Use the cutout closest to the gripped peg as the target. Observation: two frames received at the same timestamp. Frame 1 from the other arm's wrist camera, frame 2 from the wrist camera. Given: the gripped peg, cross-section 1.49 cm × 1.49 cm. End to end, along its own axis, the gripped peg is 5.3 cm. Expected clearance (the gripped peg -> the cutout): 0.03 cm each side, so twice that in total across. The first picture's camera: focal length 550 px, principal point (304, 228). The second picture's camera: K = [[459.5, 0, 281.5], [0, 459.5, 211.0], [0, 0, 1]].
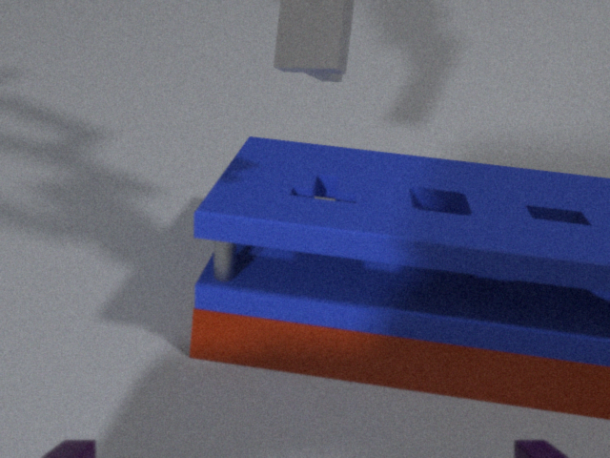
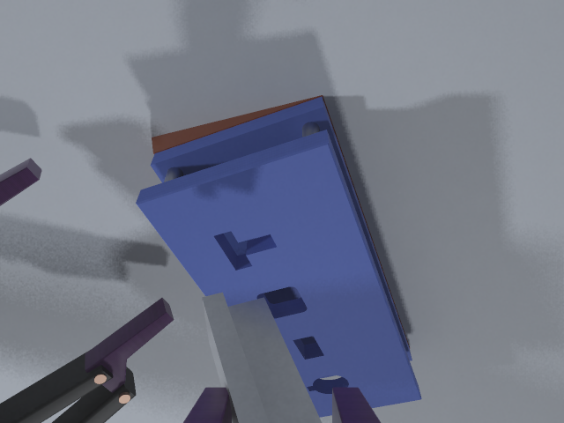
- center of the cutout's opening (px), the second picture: (249, 247)
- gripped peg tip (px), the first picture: (318, 75)
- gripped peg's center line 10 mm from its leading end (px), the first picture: (324, 29)
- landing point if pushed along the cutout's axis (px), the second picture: (242, 238)
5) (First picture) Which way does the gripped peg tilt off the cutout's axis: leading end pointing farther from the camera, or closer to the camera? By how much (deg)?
21° closer
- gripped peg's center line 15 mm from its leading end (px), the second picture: (252, 358)
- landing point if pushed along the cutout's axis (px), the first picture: (309, 185)
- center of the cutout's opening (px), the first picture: (325, 186)
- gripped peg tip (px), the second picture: (235, 312)
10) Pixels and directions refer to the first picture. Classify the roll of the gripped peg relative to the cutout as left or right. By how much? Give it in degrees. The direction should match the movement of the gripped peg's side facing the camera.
21° left
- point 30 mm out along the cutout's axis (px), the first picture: (338, 60)
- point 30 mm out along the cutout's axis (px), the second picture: (242, 333)
